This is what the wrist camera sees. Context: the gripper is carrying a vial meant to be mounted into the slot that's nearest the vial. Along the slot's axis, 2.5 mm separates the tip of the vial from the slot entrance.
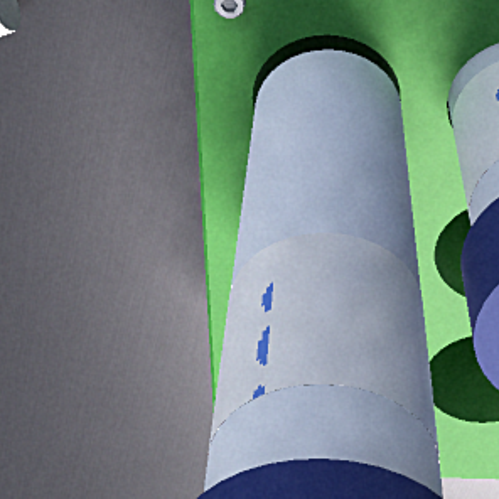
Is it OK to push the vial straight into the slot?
Yes. It's lined up and straight, so slide it straight in.
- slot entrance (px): (326,99)
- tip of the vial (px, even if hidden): (328,109)
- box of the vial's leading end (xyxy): [263, 53, 393, 162]
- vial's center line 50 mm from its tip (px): (324,400)
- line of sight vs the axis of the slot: 33°
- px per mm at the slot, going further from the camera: 6.0
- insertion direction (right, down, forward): [0.03, -0.47, 0.88]
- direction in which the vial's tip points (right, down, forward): [0.03, -0.46, 0.89]
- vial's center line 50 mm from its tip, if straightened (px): (326,404)
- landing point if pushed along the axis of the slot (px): (328,99)
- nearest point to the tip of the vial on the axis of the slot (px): (326,109)
